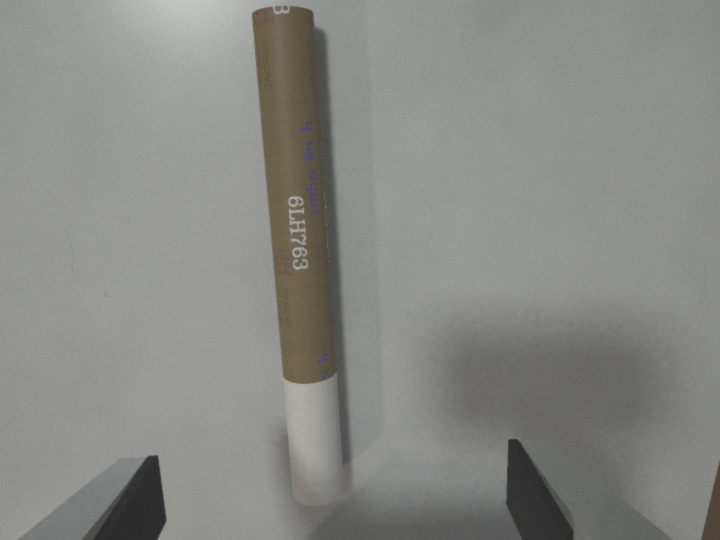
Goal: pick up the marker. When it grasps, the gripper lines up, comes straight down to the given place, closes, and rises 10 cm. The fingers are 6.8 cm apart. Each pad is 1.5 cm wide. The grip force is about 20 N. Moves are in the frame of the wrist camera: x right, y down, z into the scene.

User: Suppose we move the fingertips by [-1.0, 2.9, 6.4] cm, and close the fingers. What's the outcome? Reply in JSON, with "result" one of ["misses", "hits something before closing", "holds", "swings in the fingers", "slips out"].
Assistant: {"result": "holds"}

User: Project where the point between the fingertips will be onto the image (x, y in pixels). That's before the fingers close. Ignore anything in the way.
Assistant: [312, 488]

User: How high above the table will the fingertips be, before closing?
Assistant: 0.6 cm

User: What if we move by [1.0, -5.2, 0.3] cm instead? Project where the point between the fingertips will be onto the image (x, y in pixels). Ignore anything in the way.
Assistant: [386, 219]

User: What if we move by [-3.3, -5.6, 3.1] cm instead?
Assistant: [212, 214]
